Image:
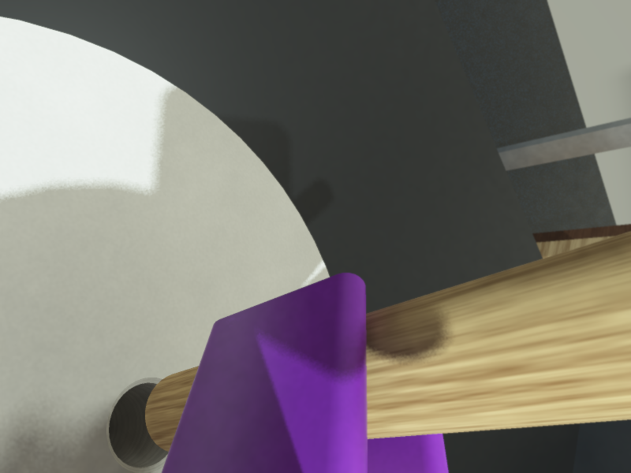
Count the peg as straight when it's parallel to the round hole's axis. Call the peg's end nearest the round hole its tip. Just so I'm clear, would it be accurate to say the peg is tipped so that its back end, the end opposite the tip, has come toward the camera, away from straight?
Yes
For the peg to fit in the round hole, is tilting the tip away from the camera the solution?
No
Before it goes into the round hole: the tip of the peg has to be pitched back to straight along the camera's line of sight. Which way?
Toward the lens
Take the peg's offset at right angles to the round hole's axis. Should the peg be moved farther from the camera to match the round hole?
No
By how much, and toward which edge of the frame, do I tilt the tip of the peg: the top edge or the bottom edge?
2° toward the top edge
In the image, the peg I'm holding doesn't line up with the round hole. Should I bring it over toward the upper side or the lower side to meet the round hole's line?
lower
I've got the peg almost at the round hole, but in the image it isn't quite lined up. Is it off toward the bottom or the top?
top
